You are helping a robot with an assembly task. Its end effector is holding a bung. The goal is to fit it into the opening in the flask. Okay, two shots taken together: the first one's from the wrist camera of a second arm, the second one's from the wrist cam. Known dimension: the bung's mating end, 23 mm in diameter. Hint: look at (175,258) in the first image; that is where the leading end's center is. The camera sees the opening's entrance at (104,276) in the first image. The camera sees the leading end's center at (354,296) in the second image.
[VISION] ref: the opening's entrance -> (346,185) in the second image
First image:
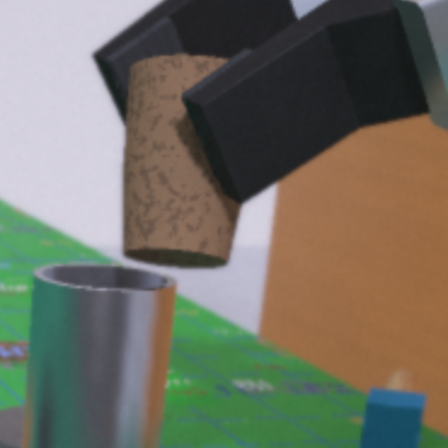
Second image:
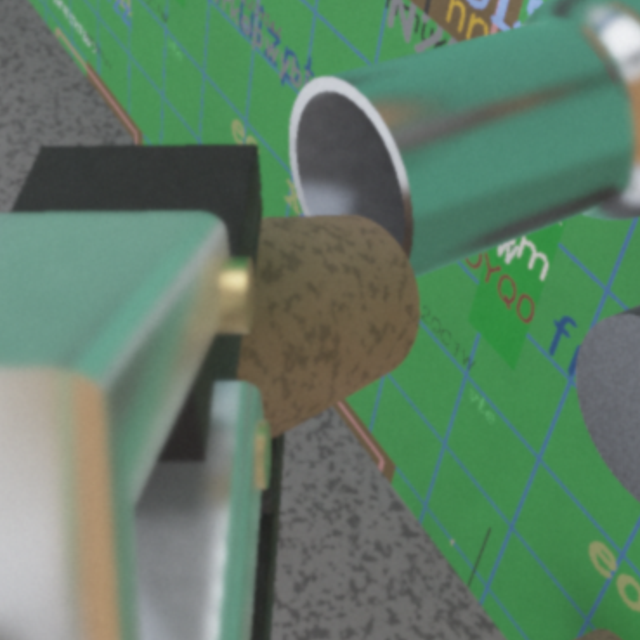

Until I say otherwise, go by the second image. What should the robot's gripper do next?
Tilt the bung's rear end 4° toward the bottom of the picture and 19° to the far side, pivoting on its leading end. Move the bung 13 mm toward the top of the picture and 1 mm to the far side. Then push it straight in.

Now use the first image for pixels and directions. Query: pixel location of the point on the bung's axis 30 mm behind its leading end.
(194,92)

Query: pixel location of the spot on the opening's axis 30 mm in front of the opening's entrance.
(118,107)

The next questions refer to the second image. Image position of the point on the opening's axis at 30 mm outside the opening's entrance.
(115,258)

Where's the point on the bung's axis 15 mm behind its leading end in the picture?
(263,322)

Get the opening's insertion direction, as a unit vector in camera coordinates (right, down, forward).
[0.82, -0.25, 0.51]

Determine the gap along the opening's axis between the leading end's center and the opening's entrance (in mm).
5 mm

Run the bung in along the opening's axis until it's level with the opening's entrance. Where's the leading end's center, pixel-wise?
(386,284)

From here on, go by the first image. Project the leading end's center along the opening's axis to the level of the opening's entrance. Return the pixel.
(172,284)

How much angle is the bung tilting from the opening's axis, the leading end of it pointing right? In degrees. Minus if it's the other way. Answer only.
-1

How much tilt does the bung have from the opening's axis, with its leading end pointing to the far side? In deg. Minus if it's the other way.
-19

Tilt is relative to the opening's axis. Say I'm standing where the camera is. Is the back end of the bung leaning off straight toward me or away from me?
Away
